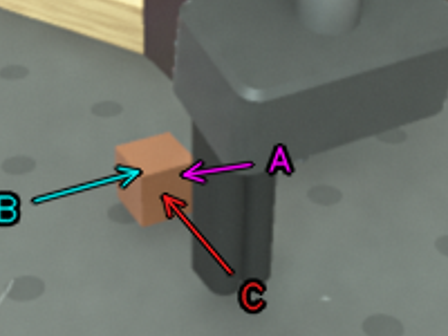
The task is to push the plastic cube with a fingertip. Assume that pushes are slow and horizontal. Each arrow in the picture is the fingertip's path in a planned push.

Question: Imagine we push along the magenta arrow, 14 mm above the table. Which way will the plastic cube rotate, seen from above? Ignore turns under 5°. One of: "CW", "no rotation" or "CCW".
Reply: CW
